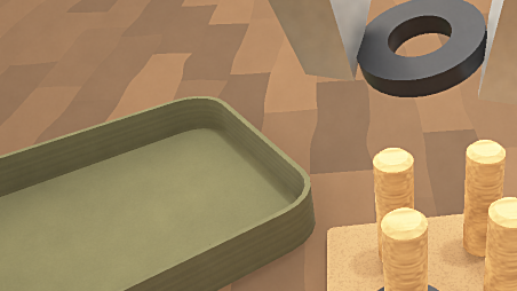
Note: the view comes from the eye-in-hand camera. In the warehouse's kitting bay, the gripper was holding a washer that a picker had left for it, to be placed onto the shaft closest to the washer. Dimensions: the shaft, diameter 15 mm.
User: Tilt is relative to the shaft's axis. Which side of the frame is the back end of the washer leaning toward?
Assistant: Left

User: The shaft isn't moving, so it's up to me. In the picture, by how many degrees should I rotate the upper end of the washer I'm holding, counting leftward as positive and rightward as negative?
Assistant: -13°

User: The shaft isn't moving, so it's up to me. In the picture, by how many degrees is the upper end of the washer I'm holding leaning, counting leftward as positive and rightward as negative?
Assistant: 13°

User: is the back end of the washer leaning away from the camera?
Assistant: no

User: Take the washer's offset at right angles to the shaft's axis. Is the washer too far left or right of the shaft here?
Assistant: right

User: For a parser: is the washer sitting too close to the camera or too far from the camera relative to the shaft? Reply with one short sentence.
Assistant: It is too close to the camera.
